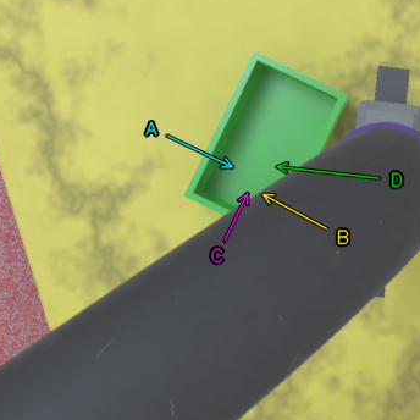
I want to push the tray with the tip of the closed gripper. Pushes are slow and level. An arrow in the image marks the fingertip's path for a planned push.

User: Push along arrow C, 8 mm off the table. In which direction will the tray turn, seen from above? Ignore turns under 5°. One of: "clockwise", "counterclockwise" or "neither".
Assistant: neither
